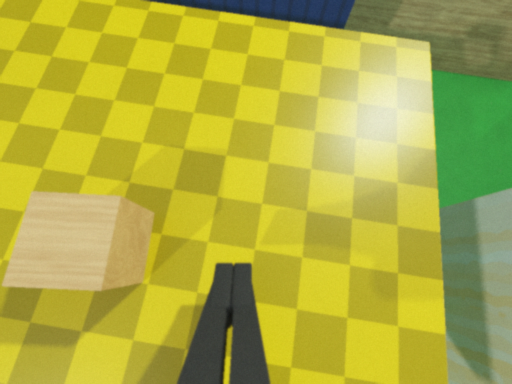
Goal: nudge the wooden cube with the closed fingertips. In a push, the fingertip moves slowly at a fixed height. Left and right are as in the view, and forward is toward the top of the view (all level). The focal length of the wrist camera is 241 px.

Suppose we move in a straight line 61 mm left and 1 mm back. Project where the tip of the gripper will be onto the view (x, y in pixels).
(100, 274)

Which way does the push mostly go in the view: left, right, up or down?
left

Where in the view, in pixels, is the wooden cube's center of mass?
(93, 242)

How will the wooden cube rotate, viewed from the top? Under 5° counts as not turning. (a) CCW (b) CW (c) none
b
